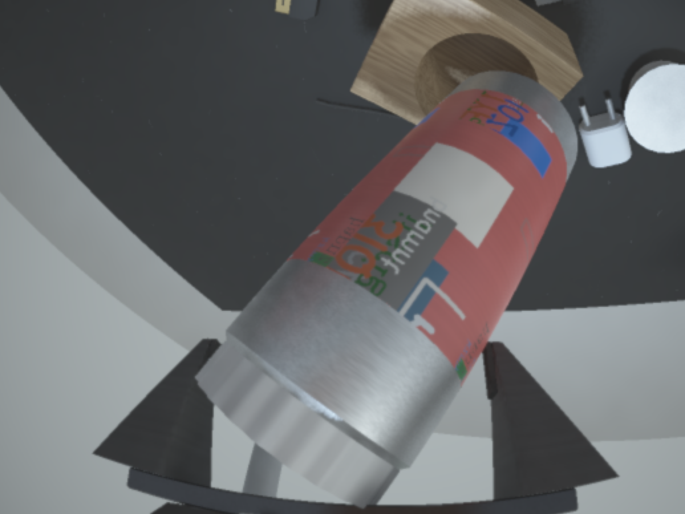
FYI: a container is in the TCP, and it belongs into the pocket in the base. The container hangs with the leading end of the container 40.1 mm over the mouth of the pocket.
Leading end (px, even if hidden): (511, 133)
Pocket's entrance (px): (476, 91)
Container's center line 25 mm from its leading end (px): (488, 165)
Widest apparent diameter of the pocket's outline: 126 px
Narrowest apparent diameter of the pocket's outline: 107 px
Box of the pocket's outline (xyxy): [414, 33, 539, 141]
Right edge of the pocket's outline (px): (539, 98)
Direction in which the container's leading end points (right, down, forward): [0.55, -0.70, 0.45]
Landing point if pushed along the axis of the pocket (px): (510, 90)
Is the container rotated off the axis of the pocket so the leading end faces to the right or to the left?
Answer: Right
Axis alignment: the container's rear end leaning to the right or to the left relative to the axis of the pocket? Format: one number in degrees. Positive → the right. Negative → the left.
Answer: -20
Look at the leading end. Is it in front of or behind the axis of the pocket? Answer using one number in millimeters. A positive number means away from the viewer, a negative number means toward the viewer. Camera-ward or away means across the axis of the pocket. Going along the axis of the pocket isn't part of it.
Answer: -2.9
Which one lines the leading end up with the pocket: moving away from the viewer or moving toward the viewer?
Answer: Away
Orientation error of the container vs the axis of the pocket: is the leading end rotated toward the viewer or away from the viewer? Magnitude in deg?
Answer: 1° toward
